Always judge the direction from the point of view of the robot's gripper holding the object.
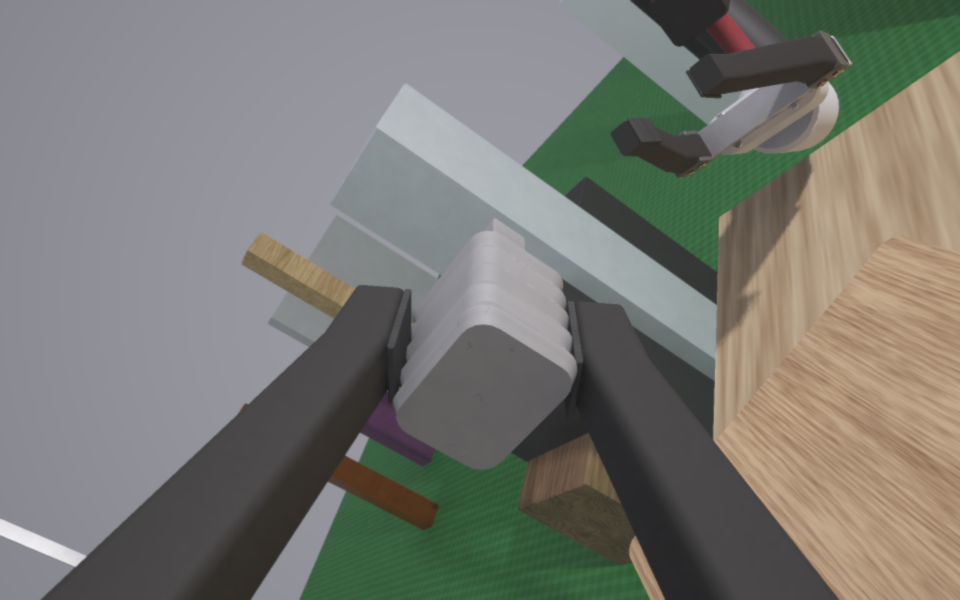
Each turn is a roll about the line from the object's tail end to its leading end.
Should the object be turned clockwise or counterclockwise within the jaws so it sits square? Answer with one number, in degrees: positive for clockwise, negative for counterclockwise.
-32
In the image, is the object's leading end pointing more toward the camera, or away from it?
Away
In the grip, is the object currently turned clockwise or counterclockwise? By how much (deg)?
32° clockwise
